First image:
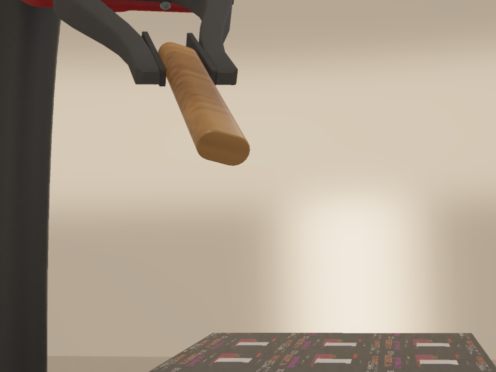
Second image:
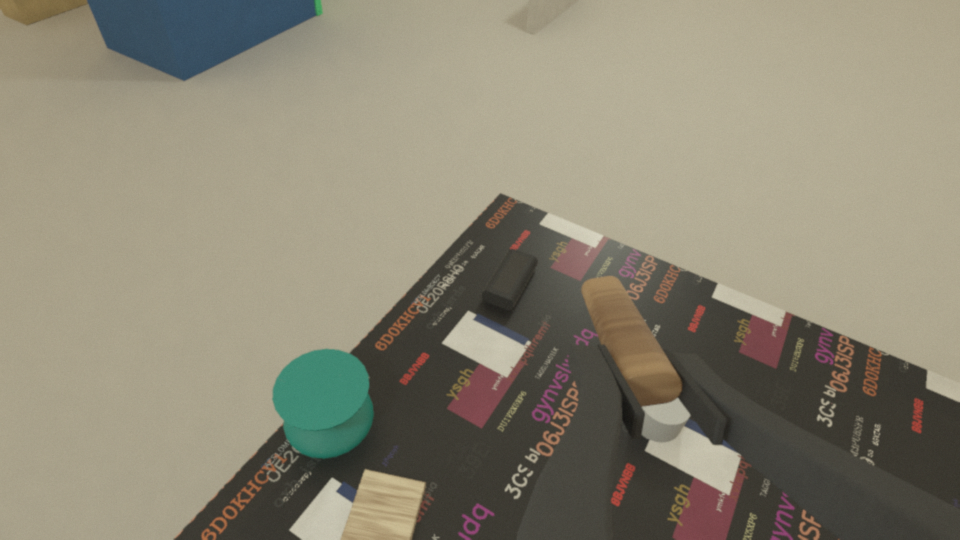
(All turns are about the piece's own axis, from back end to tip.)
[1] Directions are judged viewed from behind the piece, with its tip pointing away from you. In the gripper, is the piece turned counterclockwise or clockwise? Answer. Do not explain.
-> Counterclockwise

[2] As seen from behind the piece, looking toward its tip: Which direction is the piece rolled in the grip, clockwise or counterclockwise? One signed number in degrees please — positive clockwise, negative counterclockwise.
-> -15.6

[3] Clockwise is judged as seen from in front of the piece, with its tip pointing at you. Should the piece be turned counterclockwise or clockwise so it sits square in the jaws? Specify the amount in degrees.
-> Counterclockwise, 15.6 degrees
